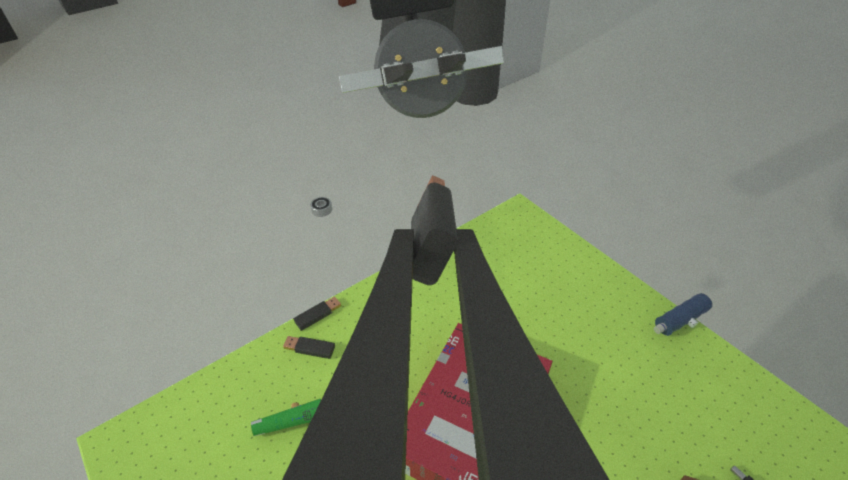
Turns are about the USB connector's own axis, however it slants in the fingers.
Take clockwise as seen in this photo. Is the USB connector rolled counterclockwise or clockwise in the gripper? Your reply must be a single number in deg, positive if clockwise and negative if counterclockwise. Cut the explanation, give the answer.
+24
